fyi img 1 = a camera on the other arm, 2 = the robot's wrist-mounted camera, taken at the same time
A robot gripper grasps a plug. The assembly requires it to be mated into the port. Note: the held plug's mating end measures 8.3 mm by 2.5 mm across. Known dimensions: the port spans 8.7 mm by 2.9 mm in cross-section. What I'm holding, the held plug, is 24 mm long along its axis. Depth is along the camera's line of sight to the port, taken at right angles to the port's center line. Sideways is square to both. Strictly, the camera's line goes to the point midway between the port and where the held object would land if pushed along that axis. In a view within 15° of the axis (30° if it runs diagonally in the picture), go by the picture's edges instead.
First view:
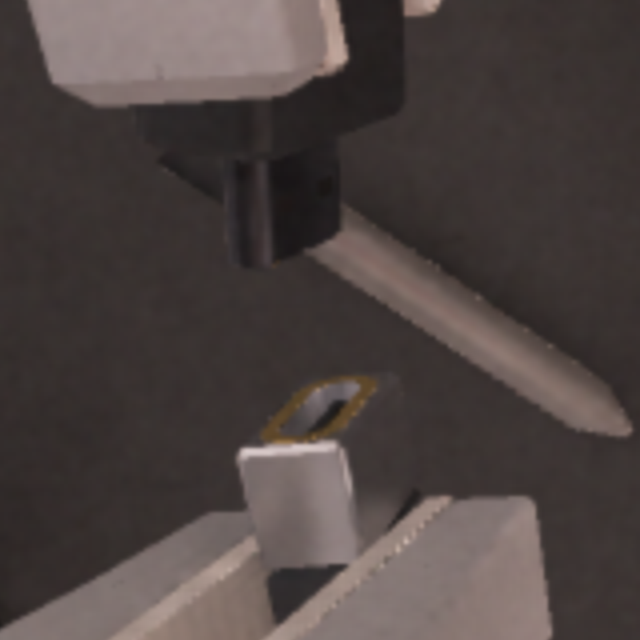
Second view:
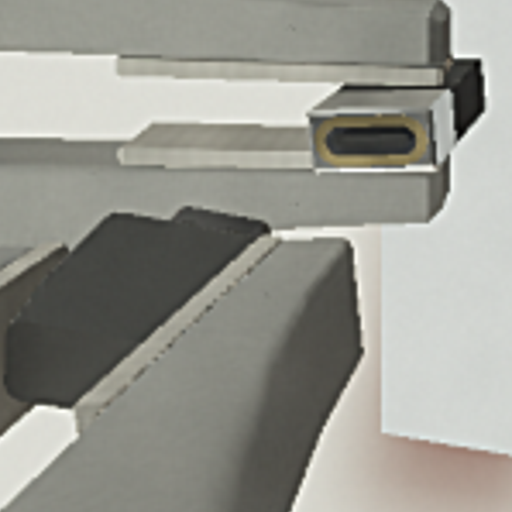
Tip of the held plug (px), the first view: (287, 249)
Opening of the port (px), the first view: (321, 408)
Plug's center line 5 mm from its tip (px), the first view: (282, 162)
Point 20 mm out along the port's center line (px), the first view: (255, 99)
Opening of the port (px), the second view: (371, 140)
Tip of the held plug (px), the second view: (224, 224)
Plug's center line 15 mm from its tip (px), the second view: (154, 310)
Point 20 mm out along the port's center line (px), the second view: (301, 204)
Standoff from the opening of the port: 13.3 mm
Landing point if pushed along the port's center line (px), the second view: (277, 180)
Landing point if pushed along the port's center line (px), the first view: (333, 466)
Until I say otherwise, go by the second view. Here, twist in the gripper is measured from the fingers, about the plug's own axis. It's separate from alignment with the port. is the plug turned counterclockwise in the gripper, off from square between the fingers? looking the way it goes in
no
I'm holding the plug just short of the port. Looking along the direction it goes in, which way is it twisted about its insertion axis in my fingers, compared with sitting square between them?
Clockwise
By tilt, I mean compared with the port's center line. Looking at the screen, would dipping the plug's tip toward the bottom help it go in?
Yes
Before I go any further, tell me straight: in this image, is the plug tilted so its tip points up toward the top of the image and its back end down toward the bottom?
Yes
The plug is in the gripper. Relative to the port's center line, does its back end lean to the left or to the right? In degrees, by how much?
0 degrees
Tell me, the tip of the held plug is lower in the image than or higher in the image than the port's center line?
Lower
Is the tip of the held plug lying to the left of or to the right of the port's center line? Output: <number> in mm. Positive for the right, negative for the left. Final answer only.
-9.2
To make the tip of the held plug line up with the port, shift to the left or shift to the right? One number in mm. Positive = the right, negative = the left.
9.2
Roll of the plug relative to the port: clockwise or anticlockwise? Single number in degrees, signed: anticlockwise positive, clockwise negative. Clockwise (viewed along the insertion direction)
-14
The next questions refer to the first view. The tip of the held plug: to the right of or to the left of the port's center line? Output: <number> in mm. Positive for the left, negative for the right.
0.0
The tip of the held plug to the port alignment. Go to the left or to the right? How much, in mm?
0.0 mm
